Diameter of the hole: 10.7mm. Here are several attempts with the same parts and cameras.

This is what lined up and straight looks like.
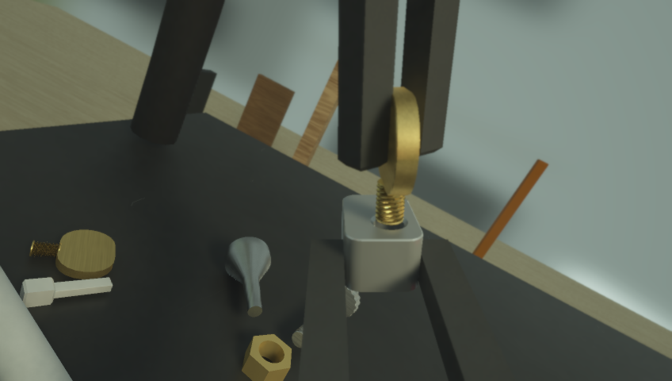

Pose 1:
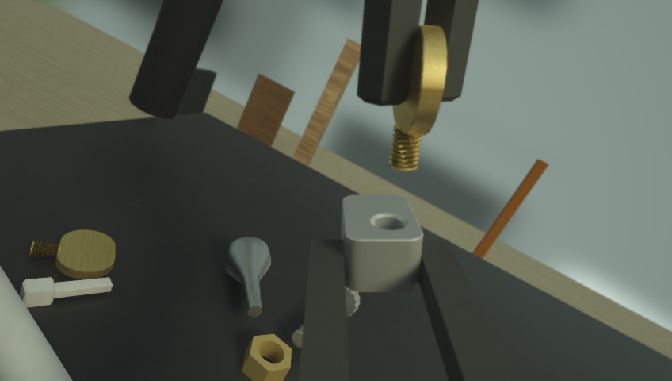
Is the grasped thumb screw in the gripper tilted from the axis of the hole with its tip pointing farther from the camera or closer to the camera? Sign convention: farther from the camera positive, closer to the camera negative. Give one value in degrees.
-1
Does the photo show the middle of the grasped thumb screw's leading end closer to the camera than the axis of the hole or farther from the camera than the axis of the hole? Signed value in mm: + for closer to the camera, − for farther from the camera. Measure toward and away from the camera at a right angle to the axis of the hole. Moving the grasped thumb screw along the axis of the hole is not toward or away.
-5.4
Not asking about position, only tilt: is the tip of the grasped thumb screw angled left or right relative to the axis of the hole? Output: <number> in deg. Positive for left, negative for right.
3
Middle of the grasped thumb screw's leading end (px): [402, 166]
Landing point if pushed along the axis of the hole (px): [399, 215]

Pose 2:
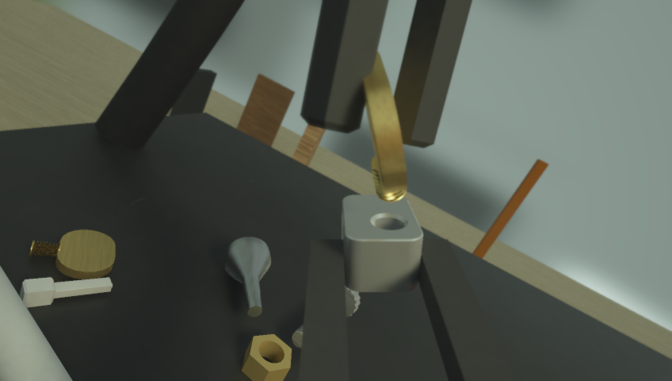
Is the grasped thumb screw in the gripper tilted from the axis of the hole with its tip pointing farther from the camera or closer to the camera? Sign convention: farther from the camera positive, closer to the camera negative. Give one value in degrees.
24
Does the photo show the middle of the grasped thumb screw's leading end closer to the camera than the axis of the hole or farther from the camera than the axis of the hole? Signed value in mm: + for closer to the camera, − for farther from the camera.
2.1
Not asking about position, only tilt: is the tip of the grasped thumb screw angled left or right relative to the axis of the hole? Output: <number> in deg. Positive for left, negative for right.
-9
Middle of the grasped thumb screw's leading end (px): [391, 192]
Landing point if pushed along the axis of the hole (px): [389, 223]

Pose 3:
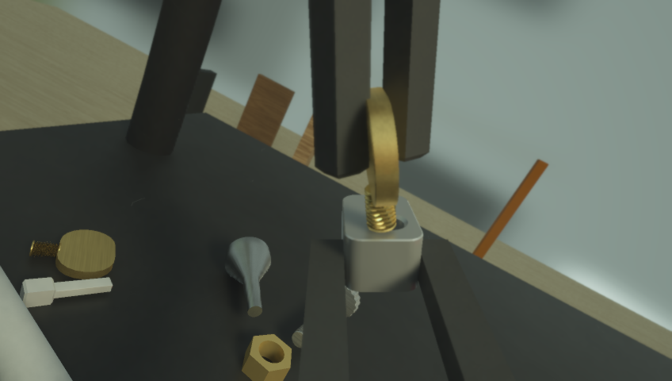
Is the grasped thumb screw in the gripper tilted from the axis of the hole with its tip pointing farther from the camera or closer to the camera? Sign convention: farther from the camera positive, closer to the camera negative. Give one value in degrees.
5
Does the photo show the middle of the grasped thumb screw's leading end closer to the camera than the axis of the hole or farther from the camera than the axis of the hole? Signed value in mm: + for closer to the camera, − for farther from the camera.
5.8
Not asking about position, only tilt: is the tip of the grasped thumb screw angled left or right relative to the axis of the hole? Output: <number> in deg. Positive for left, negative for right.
-5
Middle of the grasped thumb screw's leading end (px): [381, 225]
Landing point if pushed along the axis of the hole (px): [381, 228]

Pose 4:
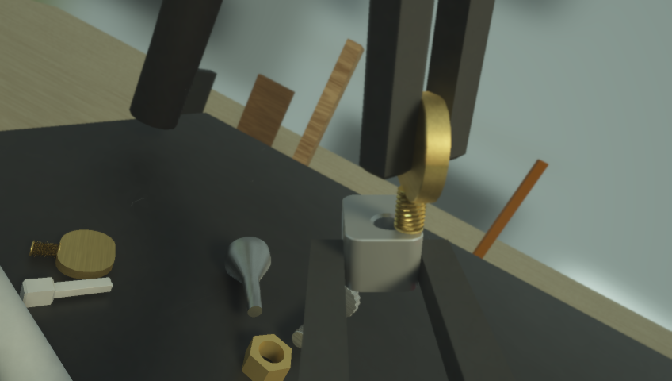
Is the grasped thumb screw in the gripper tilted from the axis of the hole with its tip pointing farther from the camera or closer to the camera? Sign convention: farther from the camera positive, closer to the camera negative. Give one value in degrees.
-2
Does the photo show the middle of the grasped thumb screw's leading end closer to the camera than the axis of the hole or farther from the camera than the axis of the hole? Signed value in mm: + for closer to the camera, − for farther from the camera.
4.5
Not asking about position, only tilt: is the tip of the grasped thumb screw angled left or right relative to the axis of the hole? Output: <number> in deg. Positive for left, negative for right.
1
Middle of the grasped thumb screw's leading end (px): [408, 228]
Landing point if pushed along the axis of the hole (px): [408, 228]

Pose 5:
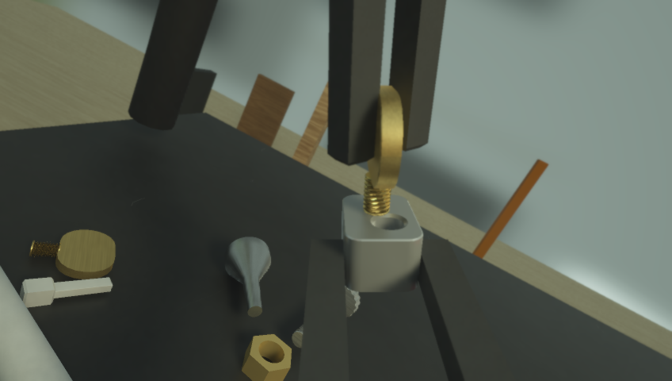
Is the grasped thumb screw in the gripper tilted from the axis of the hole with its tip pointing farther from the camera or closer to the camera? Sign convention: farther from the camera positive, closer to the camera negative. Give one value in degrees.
2
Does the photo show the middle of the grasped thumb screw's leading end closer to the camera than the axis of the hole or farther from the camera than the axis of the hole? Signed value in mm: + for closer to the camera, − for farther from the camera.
-7.6
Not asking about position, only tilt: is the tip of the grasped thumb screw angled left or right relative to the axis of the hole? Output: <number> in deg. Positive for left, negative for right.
1
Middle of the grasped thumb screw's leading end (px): [376, 210]
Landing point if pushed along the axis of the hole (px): [376, 211]

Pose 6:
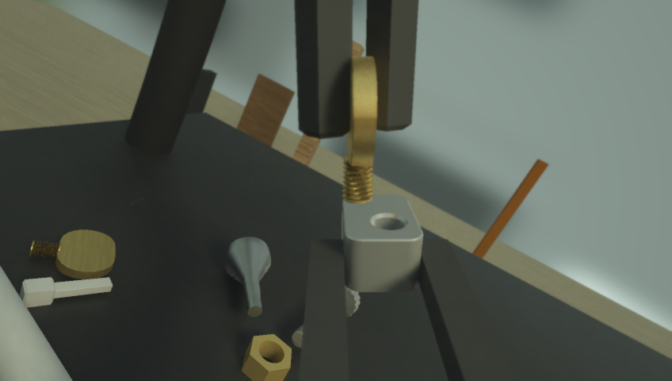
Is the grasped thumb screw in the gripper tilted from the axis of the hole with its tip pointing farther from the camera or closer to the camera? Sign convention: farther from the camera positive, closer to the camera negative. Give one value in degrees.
-6
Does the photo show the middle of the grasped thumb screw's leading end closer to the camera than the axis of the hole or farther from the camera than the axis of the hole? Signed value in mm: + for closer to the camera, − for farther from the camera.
5.1
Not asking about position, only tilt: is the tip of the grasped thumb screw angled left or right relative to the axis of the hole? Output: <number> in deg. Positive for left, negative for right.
-1
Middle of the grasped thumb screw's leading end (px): [357, 199]
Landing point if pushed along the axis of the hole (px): [356, 226]

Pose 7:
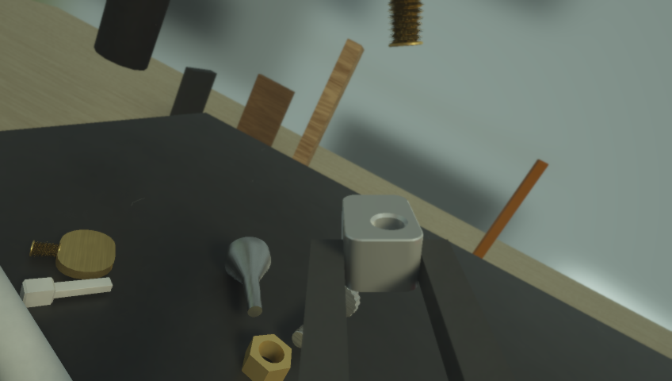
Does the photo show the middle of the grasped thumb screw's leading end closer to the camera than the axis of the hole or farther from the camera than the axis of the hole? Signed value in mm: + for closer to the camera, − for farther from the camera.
3.5
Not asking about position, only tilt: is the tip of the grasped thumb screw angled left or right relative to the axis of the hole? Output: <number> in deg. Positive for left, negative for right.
-4
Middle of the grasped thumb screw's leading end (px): [405, 45]
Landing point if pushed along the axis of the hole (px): [392, 226]
